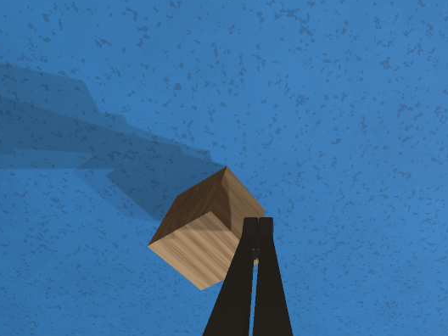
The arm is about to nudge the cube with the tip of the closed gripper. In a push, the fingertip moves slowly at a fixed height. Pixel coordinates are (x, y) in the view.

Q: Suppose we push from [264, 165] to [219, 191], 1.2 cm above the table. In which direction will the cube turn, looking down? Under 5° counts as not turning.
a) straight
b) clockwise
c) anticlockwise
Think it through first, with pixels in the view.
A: In the view, it goes mostly left.
The center of mass is at [214, 225]. Projected to the push's height, it's at [217, 215].
The push's line passes above the center of mass.
Pushing left, above the center of mass, turns it counterclockwise.
Answer: c
